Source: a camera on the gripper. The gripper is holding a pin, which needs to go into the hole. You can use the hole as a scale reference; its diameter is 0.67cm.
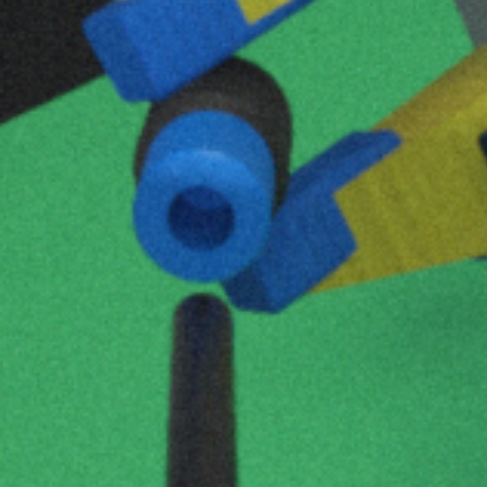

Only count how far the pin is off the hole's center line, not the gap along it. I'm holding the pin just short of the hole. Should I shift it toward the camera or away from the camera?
I should shift it toward the camera.
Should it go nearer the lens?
Yes
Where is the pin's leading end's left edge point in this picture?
[176, 314]
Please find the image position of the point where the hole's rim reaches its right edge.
[234, 226]
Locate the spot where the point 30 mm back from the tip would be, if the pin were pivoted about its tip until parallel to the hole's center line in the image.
[178, 451]
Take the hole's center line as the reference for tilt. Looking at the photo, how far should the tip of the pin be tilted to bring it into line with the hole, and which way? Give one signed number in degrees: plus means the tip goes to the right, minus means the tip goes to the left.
4°
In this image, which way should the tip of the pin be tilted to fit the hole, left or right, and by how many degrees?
Right, 4 degrees
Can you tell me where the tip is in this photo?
[202, 319]
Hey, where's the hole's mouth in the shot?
[200, 218]
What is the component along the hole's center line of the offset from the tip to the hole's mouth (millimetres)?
7.7 mm
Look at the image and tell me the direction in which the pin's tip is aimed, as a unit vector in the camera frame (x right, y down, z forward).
[-0.07, -0.50, 0.86]
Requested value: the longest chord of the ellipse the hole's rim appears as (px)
69 px
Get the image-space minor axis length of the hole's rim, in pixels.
65 px
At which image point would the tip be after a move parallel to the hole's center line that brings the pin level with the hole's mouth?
[207, 291]
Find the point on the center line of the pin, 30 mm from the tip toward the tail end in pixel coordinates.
[201, 455]
